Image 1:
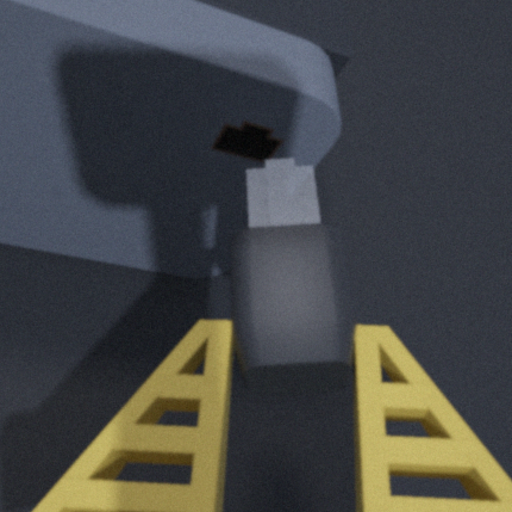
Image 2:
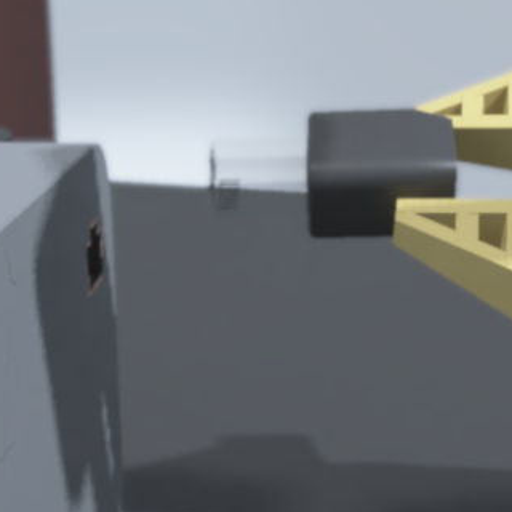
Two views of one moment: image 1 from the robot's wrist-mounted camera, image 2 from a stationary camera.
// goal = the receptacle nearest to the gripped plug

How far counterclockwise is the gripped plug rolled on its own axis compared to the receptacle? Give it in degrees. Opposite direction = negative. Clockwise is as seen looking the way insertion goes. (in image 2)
27
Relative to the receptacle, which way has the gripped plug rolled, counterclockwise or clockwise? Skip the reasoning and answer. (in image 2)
counterclockwise
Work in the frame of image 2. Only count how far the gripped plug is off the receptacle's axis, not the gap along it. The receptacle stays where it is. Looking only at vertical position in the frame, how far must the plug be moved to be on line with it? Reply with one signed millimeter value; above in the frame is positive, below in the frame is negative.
-13.3 mm
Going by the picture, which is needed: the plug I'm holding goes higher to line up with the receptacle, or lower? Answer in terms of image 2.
lower
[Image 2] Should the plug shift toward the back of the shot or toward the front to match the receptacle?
Toward the back
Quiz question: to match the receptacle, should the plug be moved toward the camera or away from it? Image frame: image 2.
Away from it
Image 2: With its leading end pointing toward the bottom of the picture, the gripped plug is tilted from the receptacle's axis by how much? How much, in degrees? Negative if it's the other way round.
2
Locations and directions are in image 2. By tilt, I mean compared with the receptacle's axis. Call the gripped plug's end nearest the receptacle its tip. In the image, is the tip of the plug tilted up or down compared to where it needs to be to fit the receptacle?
down
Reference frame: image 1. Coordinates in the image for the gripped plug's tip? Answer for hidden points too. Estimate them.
(279, 178)
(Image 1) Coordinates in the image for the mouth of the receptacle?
(247, 144)
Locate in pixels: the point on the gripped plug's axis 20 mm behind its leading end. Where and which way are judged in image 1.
(288, 275)
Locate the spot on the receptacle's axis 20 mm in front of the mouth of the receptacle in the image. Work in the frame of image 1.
(249, 221)
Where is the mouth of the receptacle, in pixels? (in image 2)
(94, 261)
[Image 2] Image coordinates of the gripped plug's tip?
(212, 177)
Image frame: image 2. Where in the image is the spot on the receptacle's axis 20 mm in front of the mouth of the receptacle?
(217, 262)
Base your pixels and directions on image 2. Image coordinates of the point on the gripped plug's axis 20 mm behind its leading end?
(340, 174)
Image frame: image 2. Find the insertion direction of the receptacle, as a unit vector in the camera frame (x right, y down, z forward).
[-1.00, -0.02, 0.10]
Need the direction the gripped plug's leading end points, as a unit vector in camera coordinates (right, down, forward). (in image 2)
[-0.99, 0.01, 0.11]
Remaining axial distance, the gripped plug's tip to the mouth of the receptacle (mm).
19.4 mm
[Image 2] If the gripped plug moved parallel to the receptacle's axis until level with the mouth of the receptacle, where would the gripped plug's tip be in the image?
(90, 177)
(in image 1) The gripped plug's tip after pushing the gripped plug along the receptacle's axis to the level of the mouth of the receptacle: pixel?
(274, 101)
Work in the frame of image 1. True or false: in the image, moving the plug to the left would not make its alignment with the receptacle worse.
True
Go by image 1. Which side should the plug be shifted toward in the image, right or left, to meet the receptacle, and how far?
Left, 6.0 mm
